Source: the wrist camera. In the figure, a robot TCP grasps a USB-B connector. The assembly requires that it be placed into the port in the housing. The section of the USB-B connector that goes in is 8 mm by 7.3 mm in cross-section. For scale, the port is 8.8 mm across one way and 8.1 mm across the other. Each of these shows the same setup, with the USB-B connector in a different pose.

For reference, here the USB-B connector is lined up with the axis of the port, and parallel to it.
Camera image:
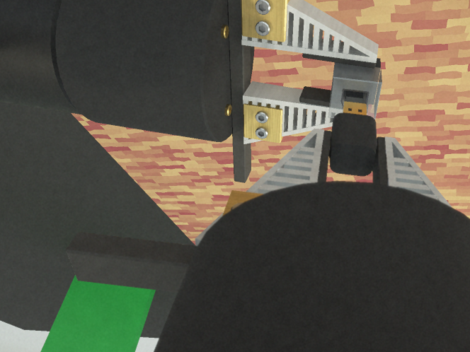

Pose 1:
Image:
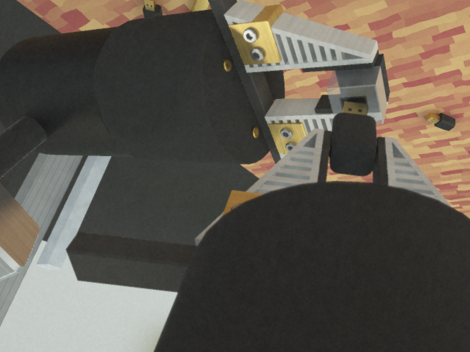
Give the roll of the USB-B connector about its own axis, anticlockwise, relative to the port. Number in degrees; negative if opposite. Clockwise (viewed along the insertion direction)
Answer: -18
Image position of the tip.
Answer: [353, 111]
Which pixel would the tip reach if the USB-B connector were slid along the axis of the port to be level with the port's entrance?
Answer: [355, 107]

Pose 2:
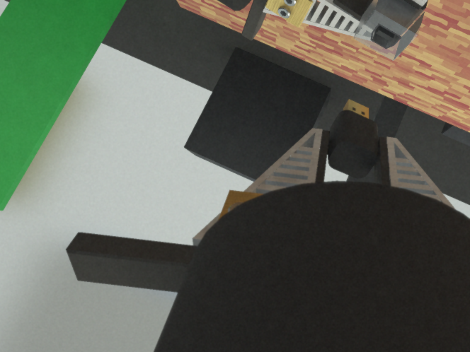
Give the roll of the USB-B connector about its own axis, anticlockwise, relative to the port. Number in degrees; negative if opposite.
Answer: 2
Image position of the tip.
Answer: [354, 111]
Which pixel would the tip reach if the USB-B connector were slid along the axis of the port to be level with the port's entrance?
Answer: [373, 54]

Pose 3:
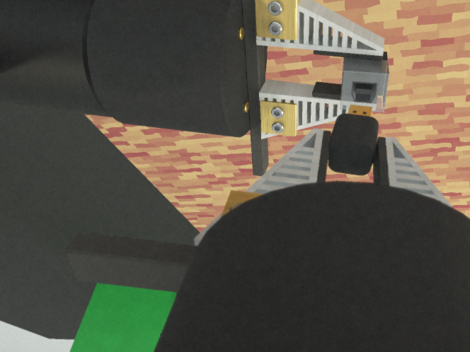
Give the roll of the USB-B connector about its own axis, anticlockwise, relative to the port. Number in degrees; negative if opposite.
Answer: 0
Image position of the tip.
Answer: [360, 114]
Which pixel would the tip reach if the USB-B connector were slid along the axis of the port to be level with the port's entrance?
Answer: [360, 89]

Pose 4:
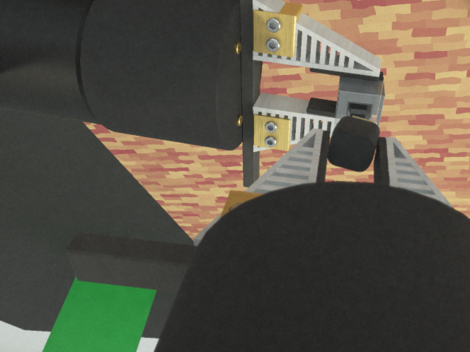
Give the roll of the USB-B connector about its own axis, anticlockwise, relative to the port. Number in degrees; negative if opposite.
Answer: -5
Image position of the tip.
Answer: [361, 127]
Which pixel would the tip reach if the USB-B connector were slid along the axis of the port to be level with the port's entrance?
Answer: [361, 107]

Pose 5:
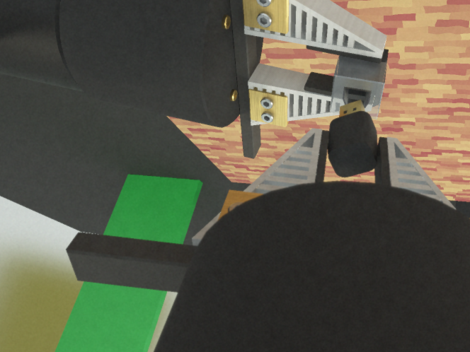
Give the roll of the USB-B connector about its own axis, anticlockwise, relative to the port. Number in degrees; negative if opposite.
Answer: 28
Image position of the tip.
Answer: [353, 111]
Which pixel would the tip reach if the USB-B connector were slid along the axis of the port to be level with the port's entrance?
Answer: [355, 102]

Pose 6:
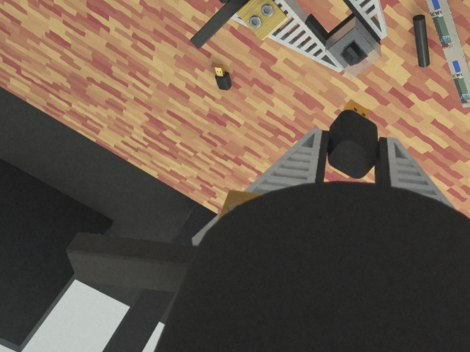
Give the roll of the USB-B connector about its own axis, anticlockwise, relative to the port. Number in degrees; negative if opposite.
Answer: 16
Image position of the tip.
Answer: [353, 111]
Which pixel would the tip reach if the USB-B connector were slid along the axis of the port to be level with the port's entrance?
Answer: [355, 61]

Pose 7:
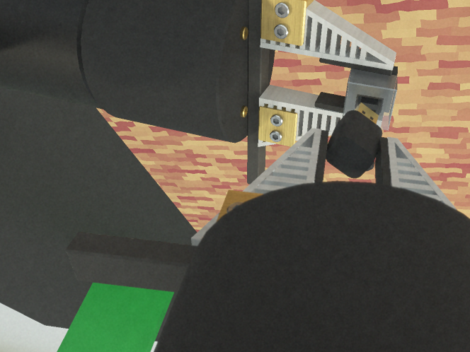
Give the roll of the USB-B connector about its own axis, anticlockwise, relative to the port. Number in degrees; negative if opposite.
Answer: -28
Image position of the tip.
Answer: [363, 115]
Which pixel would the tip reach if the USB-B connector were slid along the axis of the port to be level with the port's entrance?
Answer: [365, 108]
